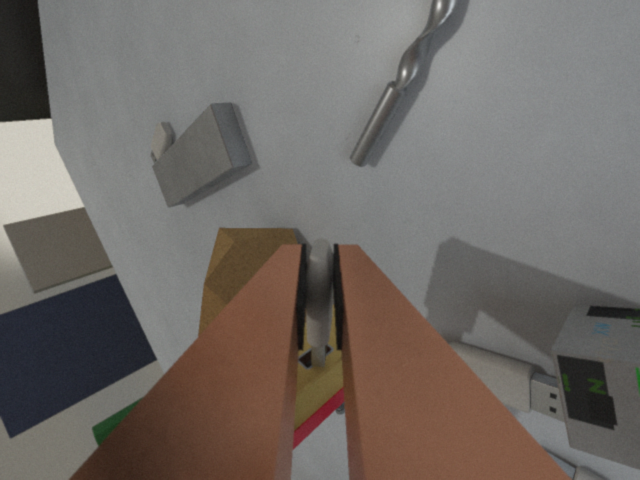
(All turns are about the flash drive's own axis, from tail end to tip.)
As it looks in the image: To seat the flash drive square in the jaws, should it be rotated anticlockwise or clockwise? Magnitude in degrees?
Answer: anticlockwise, 7.1 degrees

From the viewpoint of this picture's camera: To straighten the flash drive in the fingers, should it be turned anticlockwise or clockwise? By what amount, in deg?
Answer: anticlockwise, 7.1 degrees

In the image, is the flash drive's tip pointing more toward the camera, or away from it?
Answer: away
